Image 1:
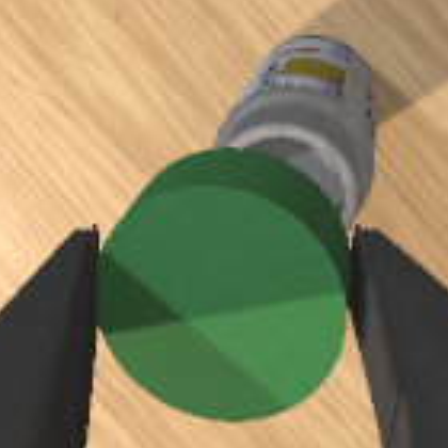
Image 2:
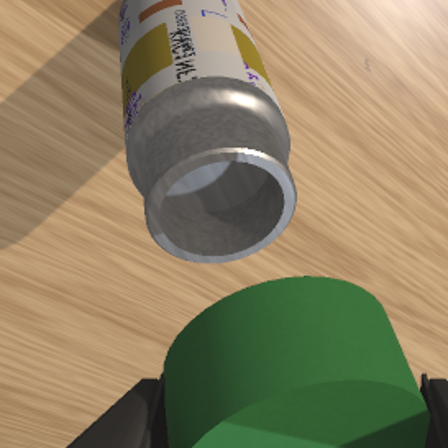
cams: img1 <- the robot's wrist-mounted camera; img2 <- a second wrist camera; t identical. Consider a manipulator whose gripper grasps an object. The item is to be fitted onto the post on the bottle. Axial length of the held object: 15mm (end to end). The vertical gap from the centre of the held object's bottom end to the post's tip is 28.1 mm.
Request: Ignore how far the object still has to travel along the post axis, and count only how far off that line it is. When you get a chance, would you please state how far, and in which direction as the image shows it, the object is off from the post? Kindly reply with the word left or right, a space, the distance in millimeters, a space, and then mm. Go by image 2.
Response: right 3.0 mm
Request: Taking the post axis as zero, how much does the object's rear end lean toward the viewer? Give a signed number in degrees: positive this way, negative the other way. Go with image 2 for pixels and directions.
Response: 0
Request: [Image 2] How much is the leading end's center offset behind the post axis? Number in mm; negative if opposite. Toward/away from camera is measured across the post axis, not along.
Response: +2.0
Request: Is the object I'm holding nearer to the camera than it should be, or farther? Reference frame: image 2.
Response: It's farther than it should be.
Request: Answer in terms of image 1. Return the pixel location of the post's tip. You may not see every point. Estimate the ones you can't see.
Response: (281, 195)
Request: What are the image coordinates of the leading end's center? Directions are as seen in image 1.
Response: (235, 255)
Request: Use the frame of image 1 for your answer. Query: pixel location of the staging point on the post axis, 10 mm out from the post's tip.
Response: (274, 218)
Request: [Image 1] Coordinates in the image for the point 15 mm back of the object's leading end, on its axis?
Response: (215, 307)
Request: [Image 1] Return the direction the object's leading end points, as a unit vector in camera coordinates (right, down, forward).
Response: [0.23, -0.23, 0.94]
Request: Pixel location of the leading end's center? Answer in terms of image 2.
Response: (279, 356)
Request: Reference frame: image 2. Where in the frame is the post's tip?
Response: (223, 211)
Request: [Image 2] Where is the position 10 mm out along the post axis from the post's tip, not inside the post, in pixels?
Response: (233, 254)
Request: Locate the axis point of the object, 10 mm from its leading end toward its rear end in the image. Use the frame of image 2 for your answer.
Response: (297, 424)
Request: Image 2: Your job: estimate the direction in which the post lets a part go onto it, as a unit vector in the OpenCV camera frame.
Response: [-0.23, -0.55, 0.80]
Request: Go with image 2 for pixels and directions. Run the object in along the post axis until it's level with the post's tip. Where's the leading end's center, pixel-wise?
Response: (243, 215)
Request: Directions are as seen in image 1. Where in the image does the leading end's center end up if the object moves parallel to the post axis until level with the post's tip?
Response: (262, 184)
